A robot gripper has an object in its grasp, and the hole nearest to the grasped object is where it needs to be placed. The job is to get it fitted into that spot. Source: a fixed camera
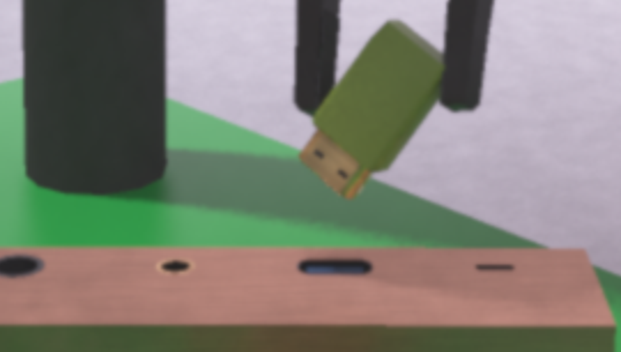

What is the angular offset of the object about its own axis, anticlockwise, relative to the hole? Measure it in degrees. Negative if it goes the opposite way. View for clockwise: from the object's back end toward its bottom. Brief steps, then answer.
Across its bottom, its midline runs from (300, 154) to (353, 199)
Matched to the hole, that would run from (297, 158) to (355, 196)
So it's rolled about 27° clockwise
=> -27
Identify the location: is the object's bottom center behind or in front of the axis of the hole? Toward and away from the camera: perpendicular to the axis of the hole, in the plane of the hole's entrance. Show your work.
Bottom at (326, 177), hole at (335, 266)
Gap along the axis ≈ 19.9 mm
Pushed straight in, it lands at (326, 260)
Its miss has a component of 5.9 px away from the viewer
Scale that way ≈ 1.8 px/mm
Offset = 5.9 / 1.8 = 3.3 mm
=> behind
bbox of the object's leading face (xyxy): [297, 154, 355, 200]
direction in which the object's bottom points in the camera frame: [-0.56, 0.81, 0.16]
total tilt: 34°
